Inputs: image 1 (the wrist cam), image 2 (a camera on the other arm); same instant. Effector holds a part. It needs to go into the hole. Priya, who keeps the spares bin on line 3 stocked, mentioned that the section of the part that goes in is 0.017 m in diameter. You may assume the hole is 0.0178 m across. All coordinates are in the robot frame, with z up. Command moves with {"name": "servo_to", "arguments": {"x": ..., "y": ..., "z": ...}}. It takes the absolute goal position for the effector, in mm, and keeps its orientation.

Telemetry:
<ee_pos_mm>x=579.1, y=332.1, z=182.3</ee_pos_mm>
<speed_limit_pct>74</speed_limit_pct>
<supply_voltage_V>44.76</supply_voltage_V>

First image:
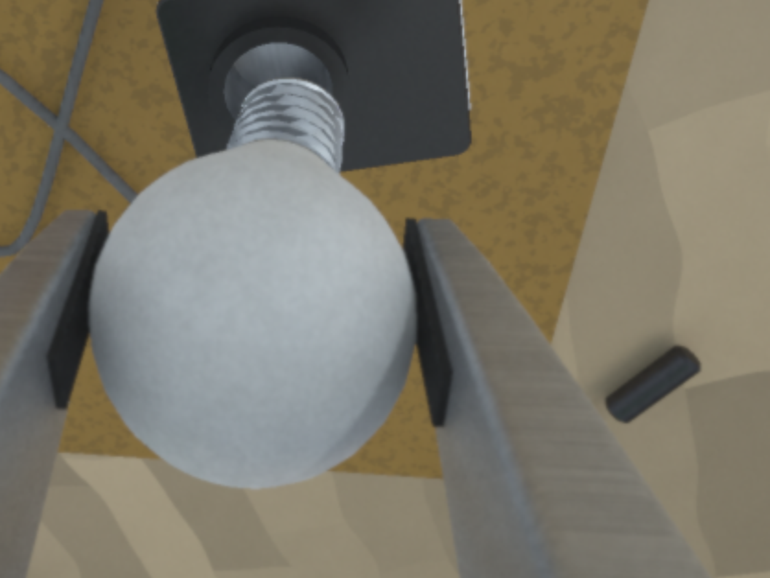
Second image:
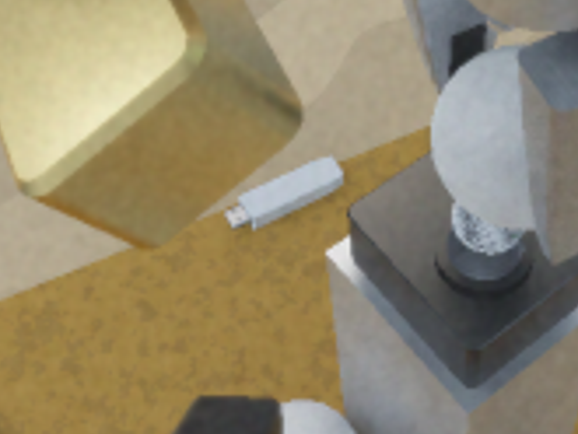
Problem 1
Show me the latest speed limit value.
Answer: 74%
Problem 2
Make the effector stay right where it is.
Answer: {"name": "servo_to", "arguments": {"x": 579.1, "y": 332.1, "z": 182.3}}
